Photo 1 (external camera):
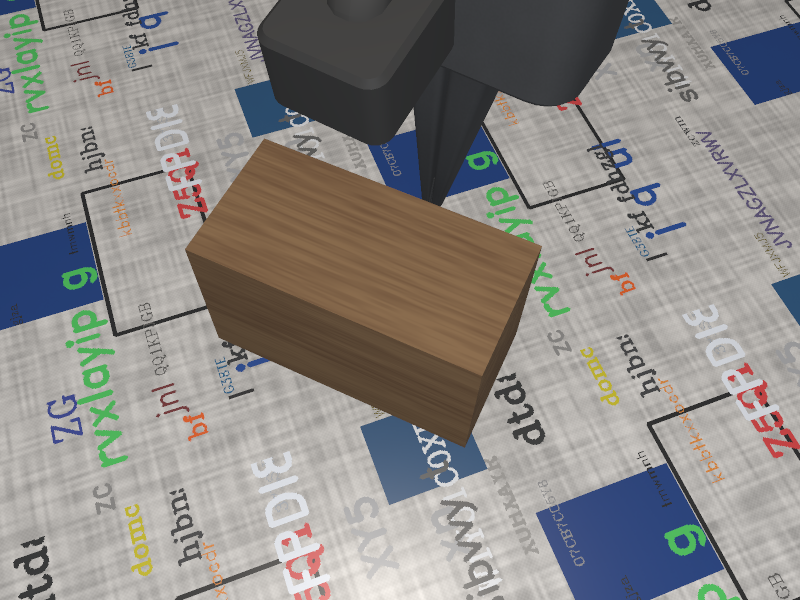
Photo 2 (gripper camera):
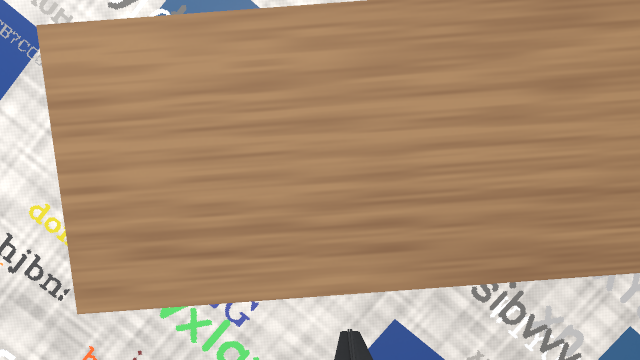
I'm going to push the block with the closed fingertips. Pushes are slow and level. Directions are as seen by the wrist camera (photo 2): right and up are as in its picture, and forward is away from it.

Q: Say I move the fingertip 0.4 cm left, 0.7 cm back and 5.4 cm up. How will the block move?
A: It slides along with almost no turn.

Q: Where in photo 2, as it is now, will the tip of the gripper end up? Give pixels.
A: (335, 162)

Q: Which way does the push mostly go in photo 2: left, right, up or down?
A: up

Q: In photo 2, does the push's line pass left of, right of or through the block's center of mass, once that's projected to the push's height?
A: Through it
